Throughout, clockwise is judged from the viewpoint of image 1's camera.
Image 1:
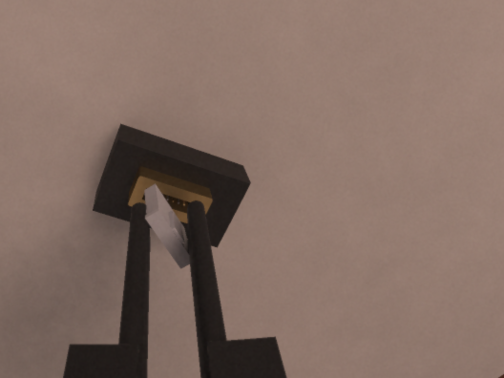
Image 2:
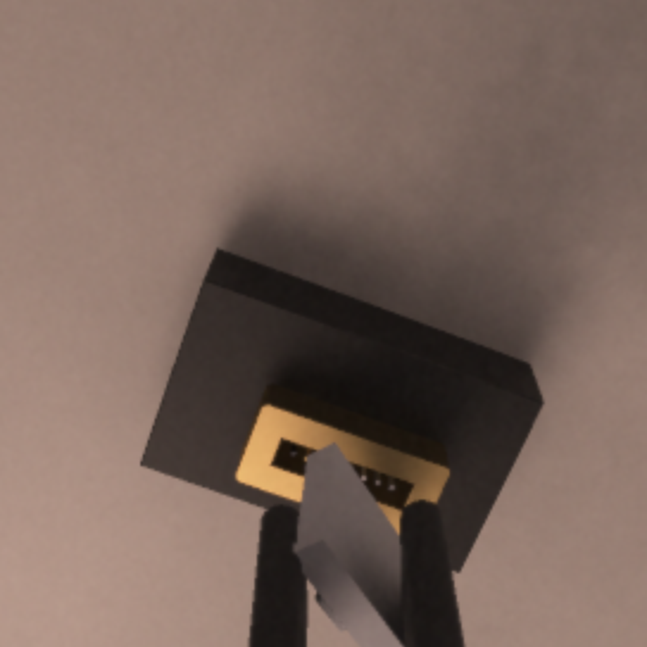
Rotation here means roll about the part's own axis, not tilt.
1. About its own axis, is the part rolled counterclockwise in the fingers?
yes
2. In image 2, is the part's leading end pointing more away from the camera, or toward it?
away
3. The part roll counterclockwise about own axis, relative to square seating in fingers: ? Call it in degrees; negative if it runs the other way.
29
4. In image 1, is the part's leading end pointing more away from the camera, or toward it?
away
